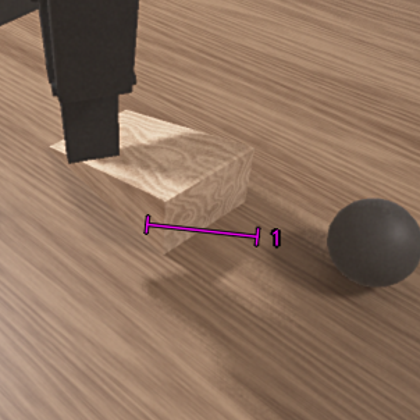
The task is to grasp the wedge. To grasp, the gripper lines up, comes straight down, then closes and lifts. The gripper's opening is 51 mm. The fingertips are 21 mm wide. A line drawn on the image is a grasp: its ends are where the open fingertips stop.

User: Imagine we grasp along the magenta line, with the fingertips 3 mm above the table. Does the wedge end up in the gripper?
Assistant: No.
